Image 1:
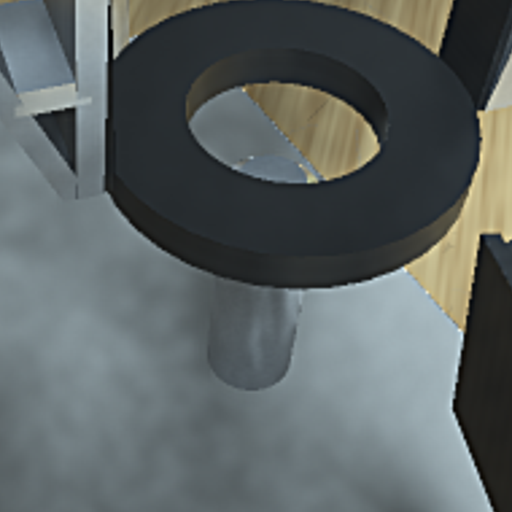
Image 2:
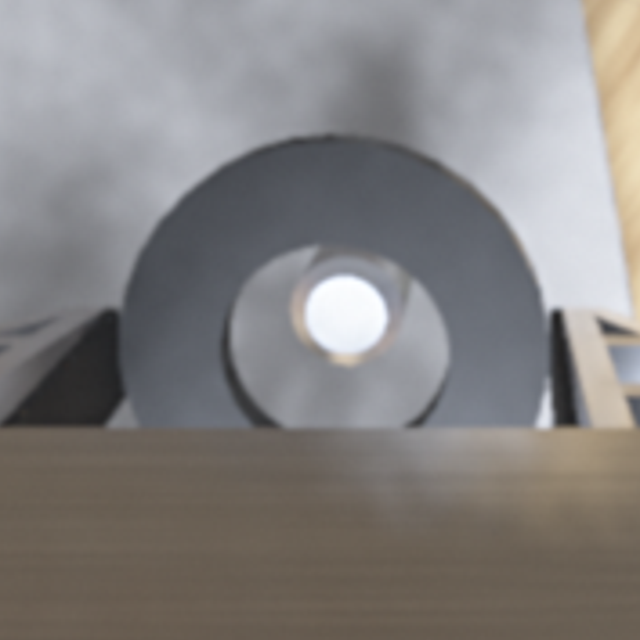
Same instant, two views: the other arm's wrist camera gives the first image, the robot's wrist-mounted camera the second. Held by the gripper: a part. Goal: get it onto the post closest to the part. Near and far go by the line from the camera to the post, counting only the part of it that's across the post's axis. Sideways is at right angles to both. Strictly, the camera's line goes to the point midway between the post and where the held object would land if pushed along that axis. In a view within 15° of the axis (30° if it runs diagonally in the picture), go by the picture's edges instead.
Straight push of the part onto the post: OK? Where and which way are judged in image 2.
Yes. It's lined up and straight, so guide it straight on.
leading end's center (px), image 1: x=281, y=146
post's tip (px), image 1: x=272, y=179
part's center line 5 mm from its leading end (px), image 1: x=286, y=115
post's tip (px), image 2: x=345, y=316
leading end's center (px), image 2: x=340, y=341
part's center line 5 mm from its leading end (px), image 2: x=335, y=354
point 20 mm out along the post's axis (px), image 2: x=324, y=370
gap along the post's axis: 6.7 mm
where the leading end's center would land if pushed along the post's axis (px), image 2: x=347, y=324
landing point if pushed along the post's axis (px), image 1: x=276, y=184
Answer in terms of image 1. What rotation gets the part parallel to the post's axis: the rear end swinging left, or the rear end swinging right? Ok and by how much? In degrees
0 degrees
